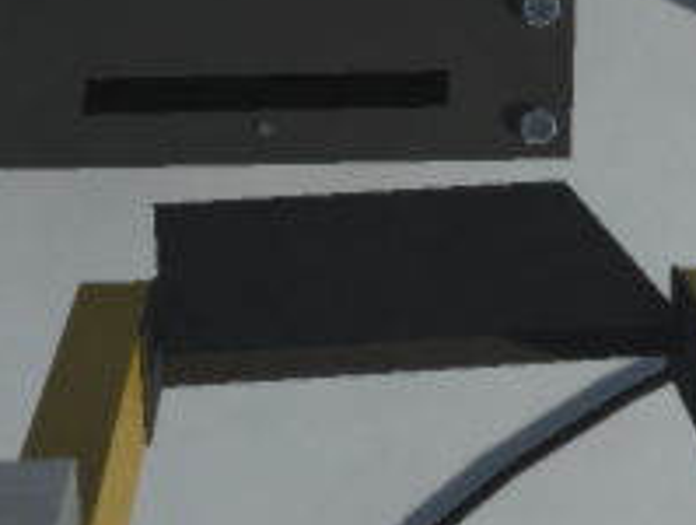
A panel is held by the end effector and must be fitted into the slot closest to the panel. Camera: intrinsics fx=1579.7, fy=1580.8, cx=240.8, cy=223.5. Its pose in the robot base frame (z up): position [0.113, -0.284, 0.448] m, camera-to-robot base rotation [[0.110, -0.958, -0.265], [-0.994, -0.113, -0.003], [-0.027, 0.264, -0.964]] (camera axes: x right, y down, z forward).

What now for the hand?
Tilt the panel's back end 5.6° to the left and 4.0° toward the top of the picture, pivoting on its leading end. Move the panel 14 mm to the left and 8 mm toward the top of the picture. Then guide it straight in.
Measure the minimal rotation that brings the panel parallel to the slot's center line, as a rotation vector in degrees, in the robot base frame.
[-6, 3, 0]
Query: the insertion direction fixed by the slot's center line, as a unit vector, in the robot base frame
[0.00, 0.00, -1.00]
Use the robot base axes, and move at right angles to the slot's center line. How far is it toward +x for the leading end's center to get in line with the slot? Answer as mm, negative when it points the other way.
7
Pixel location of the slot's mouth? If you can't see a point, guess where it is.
[264, 92]
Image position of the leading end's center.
[360, 205]
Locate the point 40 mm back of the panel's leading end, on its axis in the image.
[410, 319]
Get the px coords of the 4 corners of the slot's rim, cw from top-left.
[79, 78], [449, 70], [448, 107], [81, 114]
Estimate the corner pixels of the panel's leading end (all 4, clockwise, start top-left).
[152, 203], [564, 179], [563, 206], [154, 231]
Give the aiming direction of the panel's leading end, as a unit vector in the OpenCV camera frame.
[-0.07, -0.33, 0.94]
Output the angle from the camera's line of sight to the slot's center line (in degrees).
10.6°
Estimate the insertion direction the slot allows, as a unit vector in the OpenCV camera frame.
[0.03, -0.26, 0.96]
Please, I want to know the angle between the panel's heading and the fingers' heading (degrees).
6.3°
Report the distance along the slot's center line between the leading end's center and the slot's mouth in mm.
Hard to tell from nearly end-on: about 24 to 49 mm. A side view would help.
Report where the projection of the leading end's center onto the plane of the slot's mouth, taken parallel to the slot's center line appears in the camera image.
[349, 145]
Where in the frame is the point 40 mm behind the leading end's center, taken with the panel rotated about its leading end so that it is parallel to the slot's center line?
[376, 296]
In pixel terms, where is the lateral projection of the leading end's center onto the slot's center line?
[260, 143]
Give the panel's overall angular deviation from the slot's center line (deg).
6.9°
